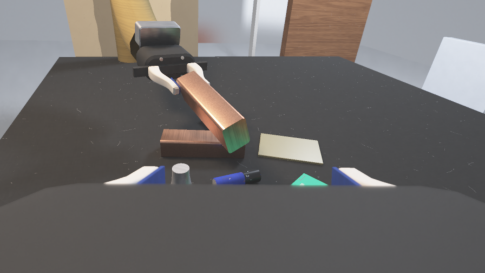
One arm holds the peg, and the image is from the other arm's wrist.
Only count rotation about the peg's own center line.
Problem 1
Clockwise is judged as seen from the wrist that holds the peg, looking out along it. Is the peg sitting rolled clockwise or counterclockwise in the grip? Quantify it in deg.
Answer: clockwise, 22°
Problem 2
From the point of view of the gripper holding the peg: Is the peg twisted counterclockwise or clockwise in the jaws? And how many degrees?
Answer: clockwise, 22°
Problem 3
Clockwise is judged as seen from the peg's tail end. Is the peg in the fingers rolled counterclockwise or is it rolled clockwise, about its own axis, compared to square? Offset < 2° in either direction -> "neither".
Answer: clockwise
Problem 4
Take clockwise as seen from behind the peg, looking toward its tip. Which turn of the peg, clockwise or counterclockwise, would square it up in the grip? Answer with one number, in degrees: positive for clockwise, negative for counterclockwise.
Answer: -22
